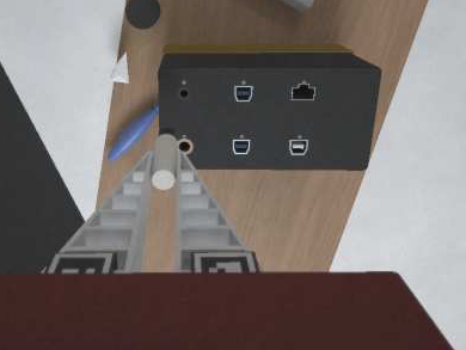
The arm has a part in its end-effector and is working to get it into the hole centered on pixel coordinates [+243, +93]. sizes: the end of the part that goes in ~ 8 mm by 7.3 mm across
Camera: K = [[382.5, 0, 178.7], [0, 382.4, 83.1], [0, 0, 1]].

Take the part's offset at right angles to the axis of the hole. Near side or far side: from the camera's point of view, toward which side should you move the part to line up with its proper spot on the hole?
Near side
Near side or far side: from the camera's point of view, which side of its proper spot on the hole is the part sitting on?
Far side
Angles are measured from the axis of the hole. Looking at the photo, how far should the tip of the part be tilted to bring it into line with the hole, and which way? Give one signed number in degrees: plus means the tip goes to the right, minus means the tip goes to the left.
2°
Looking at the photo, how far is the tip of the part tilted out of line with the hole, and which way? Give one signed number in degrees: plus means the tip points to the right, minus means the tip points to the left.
-2°
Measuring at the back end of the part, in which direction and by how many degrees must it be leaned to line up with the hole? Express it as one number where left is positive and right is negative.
+2°
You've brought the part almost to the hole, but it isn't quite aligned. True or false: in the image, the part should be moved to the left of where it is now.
False
